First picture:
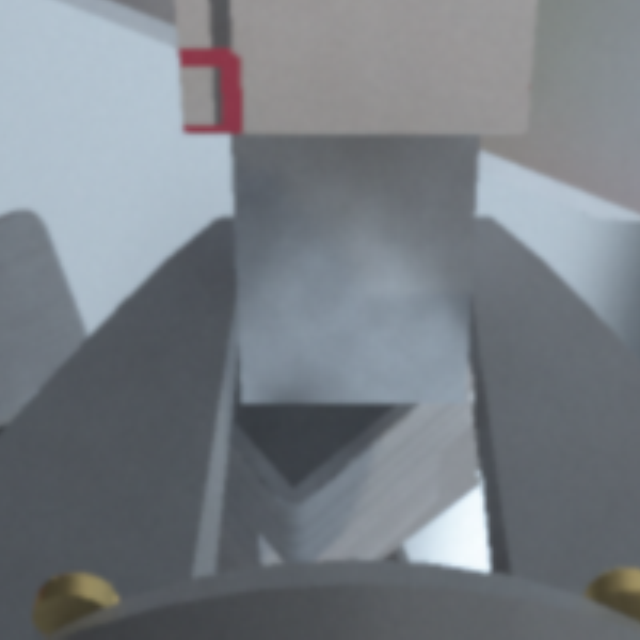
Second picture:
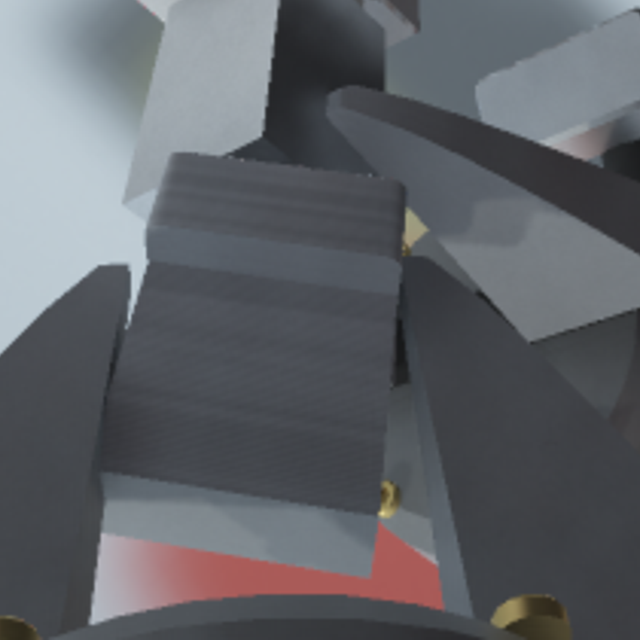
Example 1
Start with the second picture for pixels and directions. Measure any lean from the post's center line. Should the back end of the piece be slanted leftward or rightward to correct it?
It should be slanted rightward.
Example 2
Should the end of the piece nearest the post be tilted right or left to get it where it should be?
left
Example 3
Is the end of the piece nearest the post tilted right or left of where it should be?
right
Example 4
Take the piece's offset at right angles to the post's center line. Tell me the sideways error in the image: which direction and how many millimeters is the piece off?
Right, 4.3 mm
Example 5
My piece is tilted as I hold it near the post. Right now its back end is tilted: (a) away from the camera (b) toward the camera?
b
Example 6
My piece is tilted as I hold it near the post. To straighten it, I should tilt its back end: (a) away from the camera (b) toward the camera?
a
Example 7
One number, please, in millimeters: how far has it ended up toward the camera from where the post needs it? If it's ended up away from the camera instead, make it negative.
+2.9 mm
